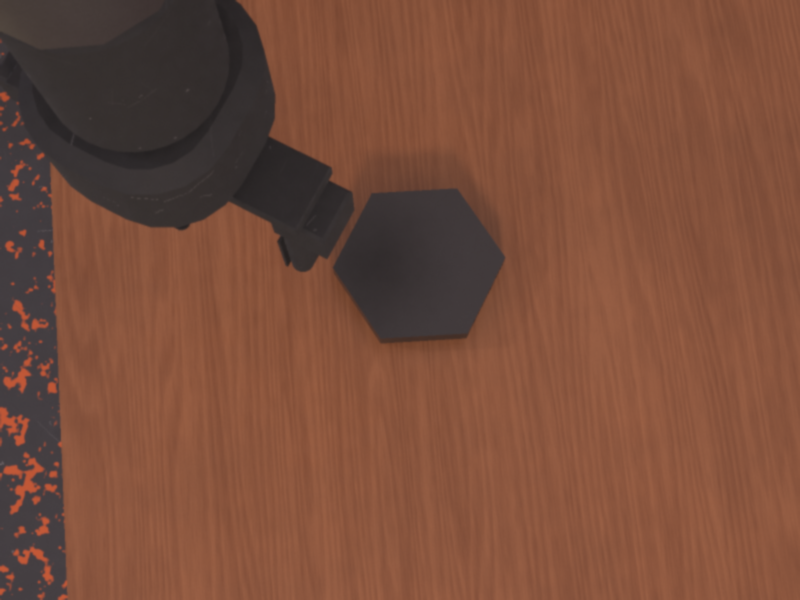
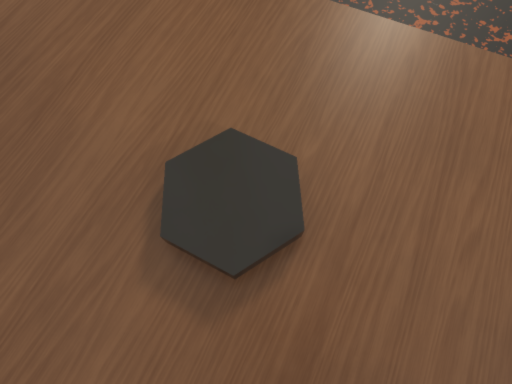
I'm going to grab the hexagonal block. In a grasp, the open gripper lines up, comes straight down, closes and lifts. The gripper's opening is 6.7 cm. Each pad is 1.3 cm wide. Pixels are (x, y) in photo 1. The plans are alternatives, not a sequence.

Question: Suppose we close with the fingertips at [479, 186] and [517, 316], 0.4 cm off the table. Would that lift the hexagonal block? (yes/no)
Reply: no

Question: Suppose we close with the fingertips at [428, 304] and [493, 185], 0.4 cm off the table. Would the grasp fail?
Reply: Yes
